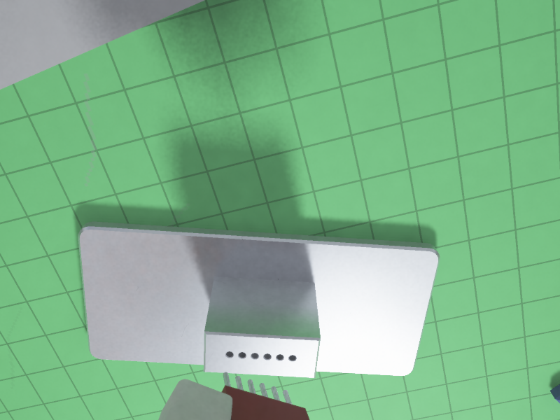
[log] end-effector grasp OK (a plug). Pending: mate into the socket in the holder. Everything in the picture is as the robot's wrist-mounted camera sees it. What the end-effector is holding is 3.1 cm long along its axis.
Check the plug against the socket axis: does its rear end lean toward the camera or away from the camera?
Toward
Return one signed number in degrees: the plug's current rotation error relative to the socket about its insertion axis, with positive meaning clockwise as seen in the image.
23
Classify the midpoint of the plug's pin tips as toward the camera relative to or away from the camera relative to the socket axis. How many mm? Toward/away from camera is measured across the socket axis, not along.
0.1 mm away
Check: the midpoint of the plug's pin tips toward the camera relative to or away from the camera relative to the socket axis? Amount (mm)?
0.1 mm away
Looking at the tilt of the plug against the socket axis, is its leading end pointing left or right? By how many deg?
12° left
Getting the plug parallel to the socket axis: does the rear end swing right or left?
Left
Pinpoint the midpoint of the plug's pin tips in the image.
(255, 383)
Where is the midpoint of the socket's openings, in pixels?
(261, 356)
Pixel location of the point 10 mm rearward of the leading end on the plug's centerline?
(265, 418)
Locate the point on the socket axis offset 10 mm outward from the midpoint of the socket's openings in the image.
(259, 393)
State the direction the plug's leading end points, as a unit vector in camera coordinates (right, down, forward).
[-0.21, -0.32, 0.92]
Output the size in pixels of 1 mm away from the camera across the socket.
3.9
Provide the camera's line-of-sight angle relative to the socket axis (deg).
41
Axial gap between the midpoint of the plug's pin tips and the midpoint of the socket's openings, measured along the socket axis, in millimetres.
7.4 mm
